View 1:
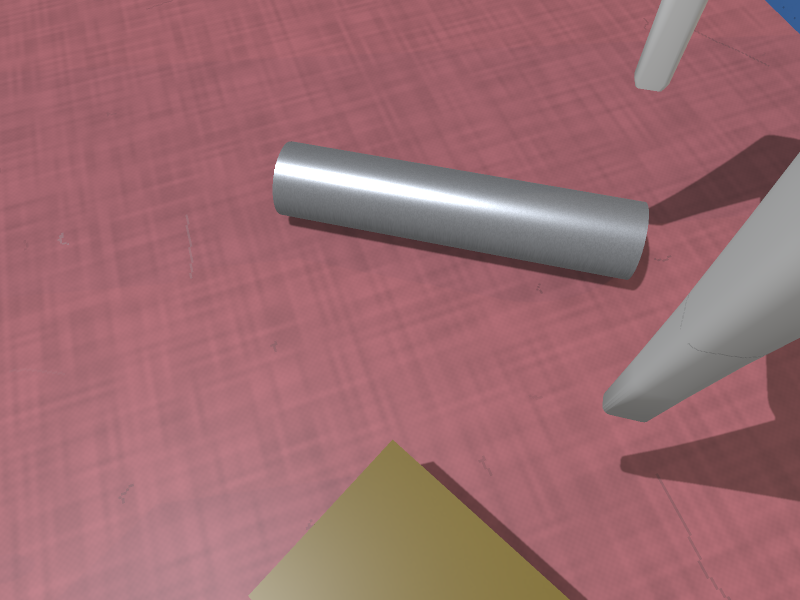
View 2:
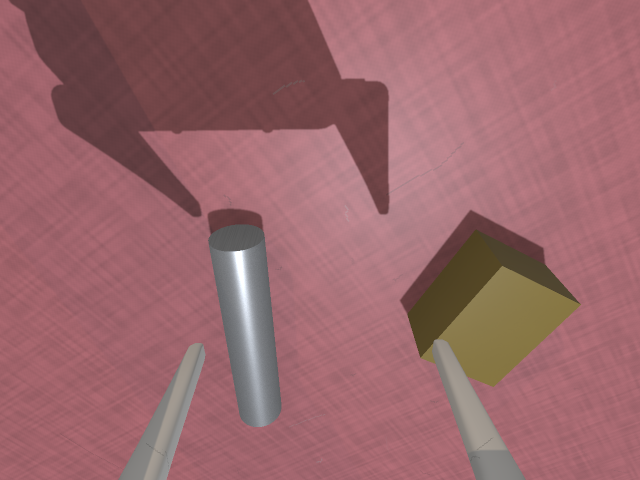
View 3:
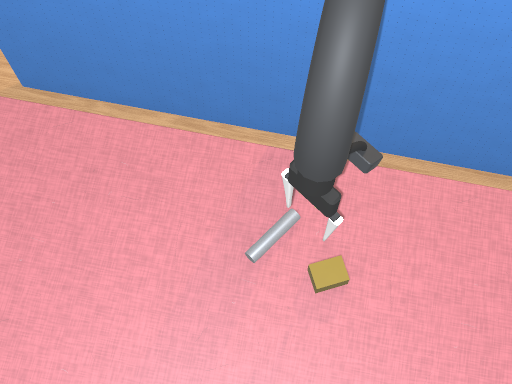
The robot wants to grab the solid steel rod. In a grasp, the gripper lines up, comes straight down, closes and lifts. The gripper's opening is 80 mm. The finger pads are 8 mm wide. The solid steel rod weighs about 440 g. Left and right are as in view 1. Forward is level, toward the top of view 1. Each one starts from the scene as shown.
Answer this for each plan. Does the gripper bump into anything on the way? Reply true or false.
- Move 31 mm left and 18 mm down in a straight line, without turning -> false
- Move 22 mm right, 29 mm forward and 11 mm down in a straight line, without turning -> false
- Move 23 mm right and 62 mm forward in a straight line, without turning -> false
